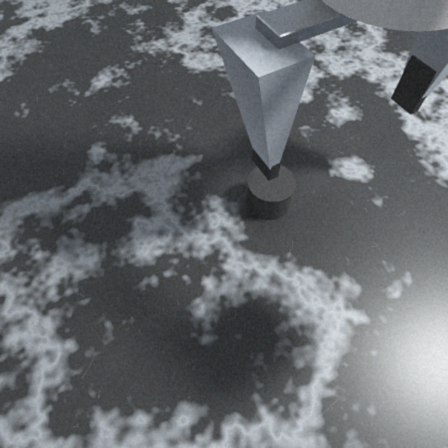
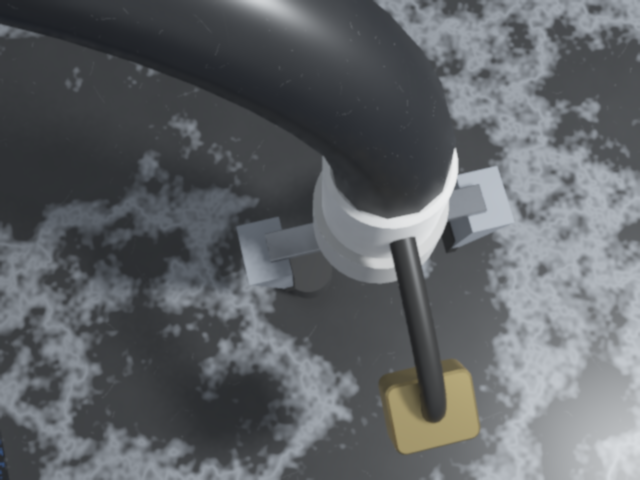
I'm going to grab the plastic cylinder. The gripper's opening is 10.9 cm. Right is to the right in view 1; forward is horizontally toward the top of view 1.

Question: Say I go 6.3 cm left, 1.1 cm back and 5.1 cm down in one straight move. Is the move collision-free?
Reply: Yes
